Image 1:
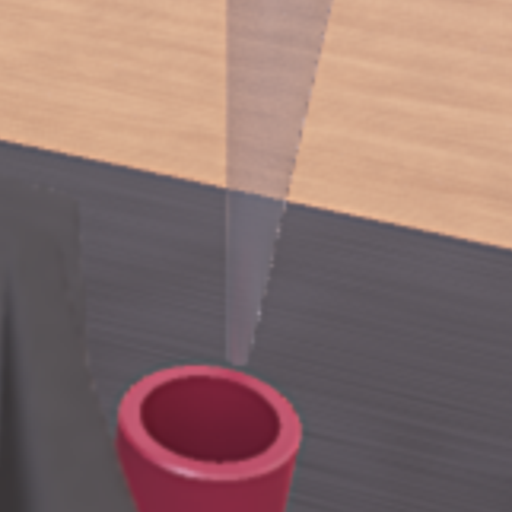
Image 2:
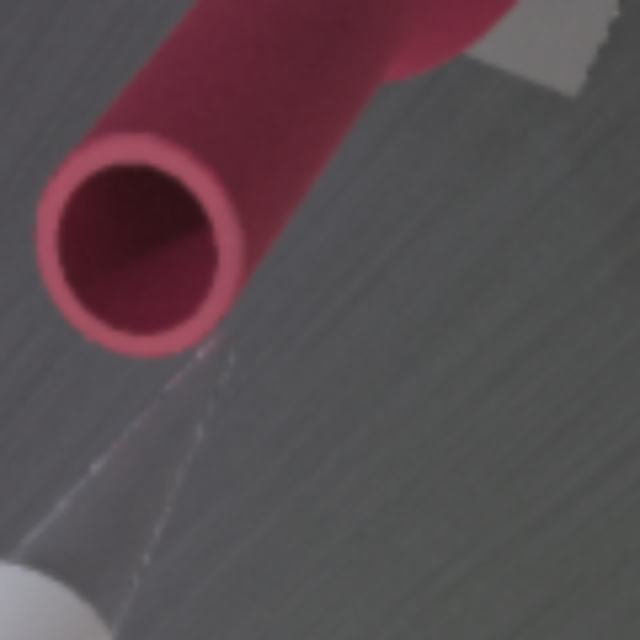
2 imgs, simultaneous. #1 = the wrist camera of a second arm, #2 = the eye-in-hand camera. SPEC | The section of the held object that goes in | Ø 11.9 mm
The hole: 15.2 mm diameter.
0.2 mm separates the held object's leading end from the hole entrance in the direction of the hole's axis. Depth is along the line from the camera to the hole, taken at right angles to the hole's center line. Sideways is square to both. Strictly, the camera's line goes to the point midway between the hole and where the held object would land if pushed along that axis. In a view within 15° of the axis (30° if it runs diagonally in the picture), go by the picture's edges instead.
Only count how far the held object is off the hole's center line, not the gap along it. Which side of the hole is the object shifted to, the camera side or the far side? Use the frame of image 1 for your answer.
The far side, 11.1 mm.

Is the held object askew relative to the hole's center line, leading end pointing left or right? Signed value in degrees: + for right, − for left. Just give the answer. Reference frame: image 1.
2.9

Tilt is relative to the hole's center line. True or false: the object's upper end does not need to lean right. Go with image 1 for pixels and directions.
false

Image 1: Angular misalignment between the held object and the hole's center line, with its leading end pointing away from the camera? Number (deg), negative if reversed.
-0.3

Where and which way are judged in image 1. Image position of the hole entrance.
(209, 418)

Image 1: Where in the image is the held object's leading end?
(238, 359)

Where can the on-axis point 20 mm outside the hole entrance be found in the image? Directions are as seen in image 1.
(236, 261)

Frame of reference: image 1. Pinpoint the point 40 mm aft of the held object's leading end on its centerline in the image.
(276, 23)

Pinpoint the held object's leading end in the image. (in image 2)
(225, 343)

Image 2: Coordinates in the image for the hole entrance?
(135, 251)

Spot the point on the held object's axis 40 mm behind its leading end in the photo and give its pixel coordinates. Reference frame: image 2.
(74, 576)

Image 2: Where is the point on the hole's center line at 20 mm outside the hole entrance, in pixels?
(51, 364)

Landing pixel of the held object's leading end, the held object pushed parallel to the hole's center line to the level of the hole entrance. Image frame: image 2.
(226, 342)

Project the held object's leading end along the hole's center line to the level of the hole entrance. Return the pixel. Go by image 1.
(238, 361)

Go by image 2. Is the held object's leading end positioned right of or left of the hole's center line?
Right

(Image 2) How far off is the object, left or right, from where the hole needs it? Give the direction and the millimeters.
11.2 mm right

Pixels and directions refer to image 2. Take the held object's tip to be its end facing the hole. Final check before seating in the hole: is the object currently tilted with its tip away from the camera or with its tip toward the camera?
It is tilted with its tip 2.9° away from the camera.

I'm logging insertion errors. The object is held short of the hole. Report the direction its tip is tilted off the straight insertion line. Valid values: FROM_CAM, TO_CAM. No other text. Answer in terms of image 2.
FROM_CAM
